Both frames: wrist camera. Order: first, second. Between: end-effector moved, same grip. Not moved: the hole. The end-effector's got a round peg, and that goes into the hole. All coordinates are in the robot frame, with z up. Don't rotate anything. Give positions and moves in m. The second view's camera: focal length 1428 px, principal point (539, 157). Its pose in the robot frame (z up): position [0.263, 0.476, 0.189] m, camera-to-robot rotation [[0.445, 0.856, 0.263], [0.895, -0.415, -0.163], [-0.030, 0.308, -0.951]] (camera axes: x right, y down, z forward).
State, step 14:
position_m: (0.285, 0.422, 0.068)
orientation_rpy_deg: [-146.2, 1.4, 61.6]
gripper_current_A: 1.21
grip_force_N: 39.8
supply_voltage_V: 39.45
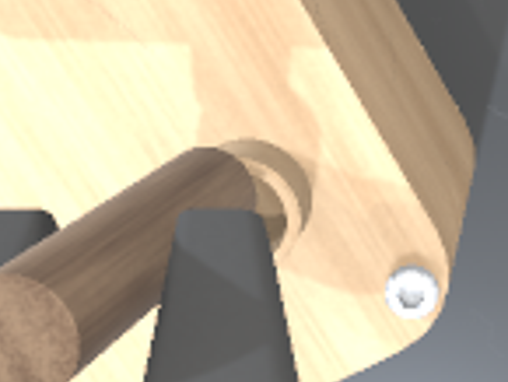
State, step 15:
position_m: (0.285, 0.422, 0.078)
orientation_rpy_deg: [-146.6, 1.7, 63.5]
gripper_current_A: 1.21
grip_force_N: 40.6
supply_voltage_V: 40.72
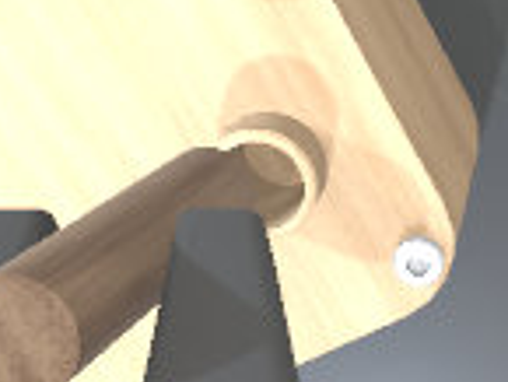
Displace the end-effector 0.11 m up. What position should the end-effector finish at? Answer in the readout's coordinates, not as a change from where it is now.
(0.285, 0.422, 0.188)
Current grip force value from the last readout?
40.6 N
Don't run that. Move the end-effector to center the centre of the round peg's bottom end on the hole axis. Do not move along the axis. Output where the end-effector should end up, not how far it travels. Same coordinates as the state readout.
(0.289, 0.422, 0.078)
